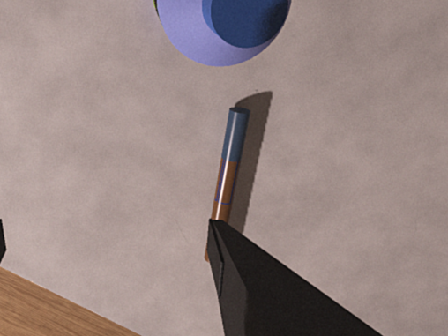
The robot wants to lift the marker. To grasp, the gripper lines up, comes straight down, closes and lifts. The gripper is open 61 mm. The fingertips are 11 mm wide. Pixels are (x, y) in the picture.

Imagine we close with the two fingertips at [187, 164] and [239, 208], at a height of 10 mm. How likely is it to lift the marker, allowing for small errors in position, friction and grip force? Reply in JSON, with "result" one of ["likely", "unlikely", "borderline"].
{"result": "borderline"}
